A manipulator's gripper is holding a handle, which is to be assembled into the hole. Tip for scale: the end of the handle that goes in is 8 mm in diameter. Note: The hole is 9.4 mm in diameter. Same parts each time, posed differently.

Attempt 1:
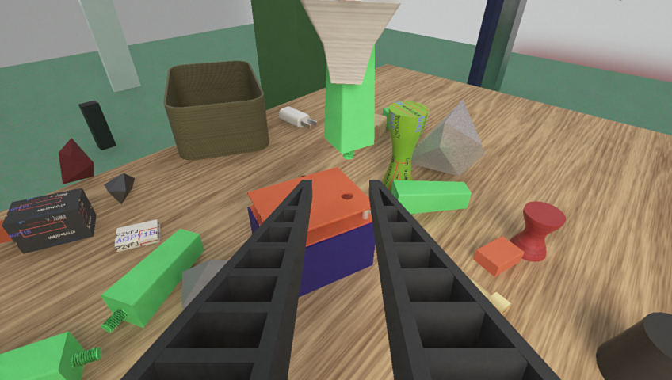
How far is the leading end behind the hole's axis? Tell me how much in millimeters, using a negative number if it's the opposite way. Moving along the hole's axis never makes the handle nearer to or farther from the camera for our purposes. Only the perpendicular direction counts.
6.1
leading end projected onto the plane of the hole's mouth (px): (347, 190)

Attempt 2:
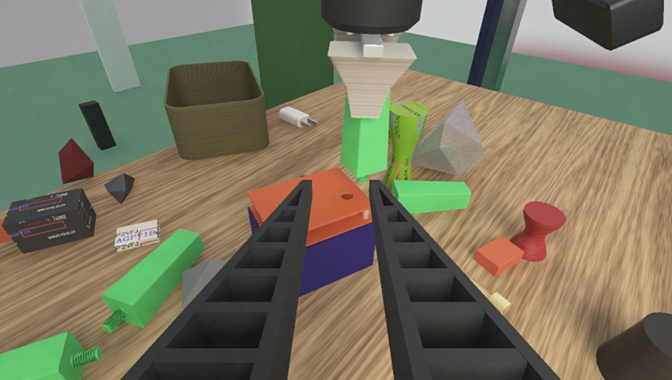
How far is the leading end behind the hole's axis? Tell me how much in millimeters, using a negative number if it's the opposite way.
12.0
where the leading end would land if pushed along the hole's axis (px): (361, 187)

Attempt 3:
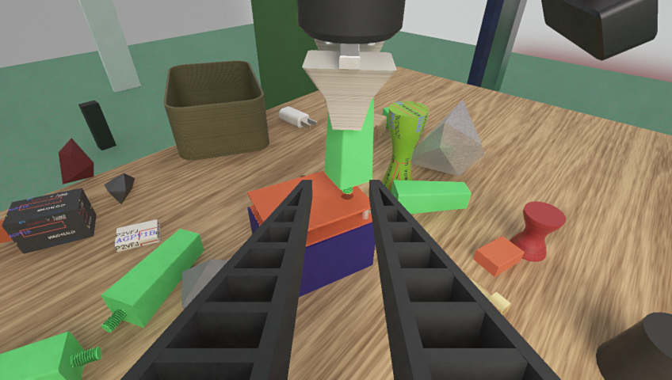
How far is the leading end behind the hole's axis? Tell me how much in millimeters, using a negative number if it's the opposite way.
0.0
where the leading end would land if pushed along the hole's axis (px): (347, 195)

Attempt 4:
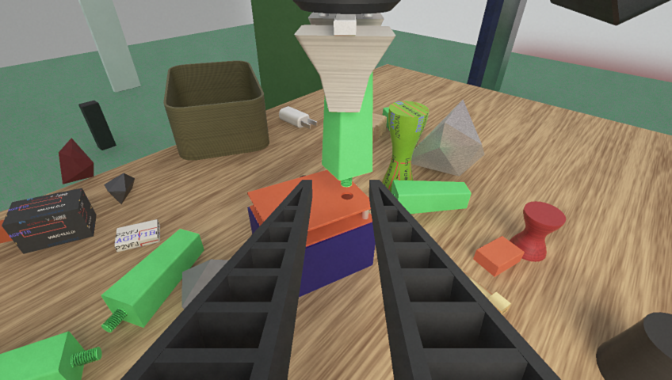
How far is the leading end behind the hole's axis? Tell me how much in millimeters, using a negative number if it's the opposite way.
-9.1
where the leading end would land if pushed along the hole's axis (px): (345, 203)

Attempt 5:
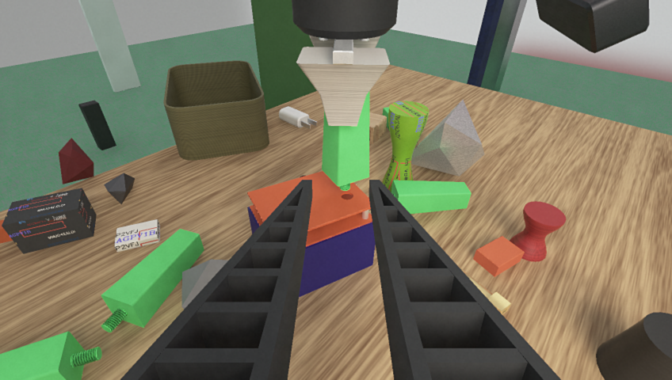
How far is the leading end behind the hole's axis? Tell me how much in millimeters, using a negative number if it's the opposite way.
2.0
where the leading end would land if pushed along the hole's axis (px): (344, 194)

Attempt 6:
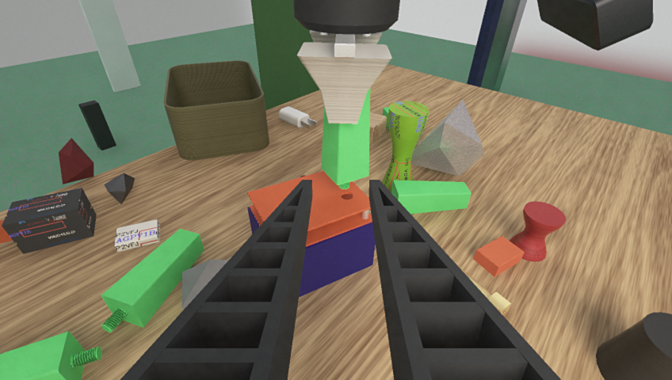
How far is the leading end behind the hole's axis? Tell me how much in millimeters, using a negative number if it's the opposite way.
1.2
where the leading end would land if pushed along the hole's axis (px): (343, 194)

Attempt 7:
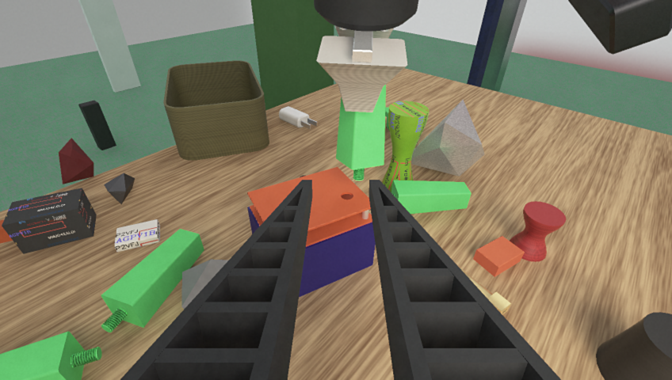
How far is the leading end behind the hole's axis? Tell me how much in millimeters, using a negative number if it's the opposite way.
2.5
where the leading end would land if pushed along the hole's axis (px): (357, 194)

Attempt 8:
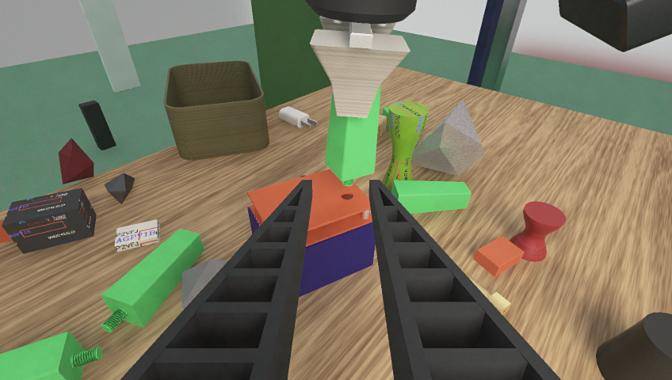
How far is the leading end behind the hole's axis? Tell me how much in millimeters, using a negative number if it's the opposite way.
-5.0
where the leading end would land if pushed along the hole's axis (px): (347, 200)
